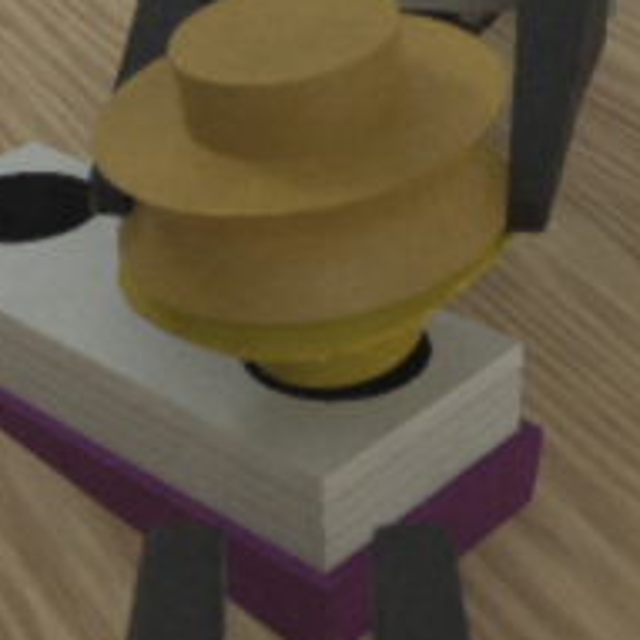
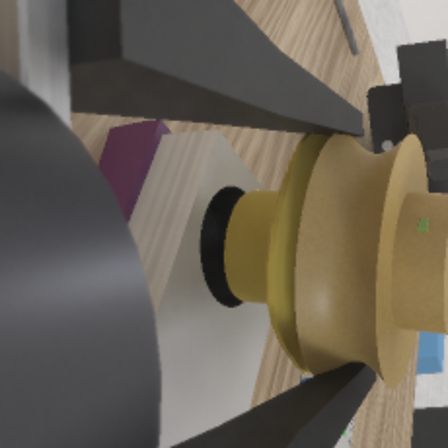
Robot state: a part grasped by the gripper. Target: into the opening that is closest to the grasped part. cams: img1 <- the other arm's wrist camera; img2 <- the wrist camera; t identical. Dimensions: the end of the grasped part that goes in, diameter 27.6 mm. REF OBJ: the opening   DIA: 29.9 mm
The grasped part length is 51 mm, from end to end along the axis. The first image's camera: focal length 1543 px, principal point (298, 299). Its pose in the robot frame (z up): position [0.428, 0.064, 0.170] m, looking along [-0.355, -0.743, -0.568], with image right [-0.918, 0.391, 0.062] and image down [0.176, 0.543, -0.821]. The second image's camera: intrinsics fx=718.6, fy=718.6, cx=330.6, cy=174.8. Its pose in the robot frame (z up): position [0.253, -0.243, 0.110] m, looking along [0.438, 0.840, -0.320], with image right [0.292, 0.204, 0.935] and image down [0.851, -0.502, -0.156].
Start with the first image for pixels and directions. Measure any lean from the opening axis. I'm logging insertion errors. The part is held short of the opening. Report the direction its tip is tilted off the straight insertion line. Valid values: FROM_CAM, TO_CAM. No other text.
FROM_CAM
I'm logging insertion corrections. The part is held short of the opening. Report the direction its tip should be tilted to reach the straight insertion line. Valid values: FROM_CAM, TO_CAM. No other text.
TO_CAM
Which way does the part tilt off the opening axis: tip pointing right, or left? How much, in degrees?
7.1° right
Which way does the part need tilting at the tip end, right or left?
Left
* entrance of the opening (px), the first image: (335, 348)
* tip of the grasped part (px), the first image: (335, 333)
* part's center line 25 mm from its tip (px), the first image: (311, 193)
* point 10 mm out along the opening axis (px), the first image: (334, 291)
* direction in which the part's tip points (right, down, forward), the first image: [0.15, 0.81, 0.56]
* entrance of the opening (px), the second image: (233, 246)
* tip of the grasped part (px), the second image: (247, 244)
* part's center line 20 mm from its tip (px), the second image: (324, 251)
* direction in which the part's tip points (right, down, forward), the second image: [-0.95, -0.06, 0.30]
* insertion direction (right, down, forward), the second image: [-0.92, 0.06, 0.39]
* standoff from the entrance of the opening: 3.3 mm
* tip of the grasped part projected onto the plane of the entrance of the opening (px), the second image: (235, 245)
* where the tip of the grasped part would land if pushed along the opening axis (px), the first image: (335, 352)
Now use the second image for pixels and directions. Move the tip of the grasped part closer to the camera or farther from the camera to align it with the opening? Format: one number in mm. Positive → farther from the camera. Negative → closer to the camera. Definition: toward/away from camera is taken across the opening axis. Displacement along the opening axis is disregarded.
-1.1
